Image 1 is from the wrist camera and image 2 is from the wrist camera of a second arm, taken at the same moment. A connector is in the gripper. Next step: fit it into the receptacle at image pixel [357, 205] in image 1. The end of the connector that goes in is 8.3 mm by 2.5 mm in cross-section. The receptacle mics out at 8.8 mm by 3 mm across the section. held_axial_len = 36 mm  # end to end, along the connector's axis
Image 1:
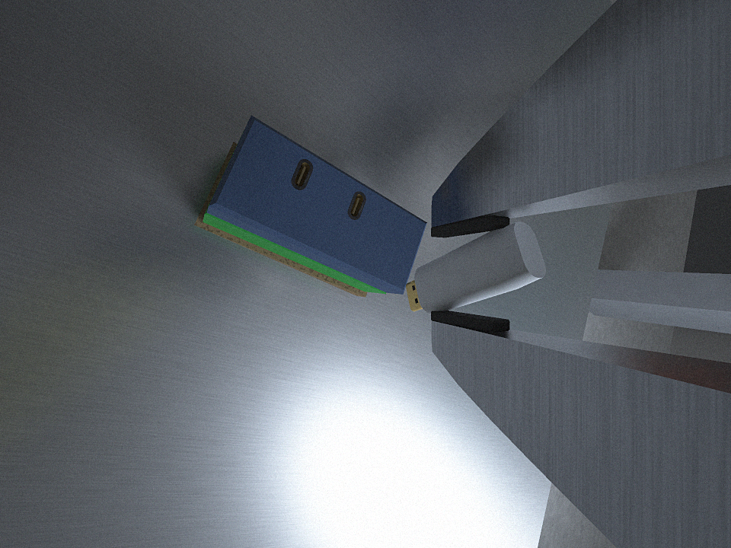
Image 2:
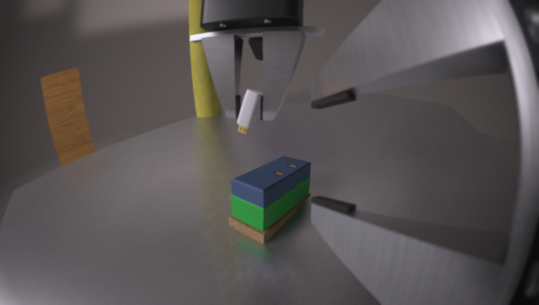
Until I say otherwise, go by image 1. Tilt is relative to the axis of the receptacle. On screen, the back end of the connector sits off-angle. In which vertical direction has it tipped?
Up
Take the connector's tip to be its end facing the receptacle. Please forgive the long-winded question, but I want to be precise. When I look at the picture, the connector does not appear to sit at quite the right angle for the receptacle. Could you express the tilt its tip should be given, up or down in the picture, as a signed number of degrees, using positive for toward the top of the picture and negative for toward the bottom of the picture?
+18°
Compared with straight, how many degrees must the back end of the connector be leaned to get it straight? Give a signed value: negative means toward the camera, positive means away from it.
-8°
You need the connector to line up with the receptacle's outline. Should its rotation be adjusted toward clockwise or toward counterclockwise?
It should be adjusted toward clockwise.
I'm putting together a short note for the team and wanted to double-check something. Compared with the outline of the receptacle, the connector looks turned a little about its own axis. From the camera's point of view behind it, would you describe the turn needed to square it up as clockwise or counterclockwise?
Clockwise
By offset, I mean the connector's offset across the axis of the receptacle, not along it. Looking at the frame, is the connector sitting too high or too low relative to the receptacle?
Too low
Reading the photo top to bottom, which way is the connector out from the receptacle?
Toward the bottom
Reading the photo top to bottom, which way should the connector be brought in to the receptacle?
Toward the top
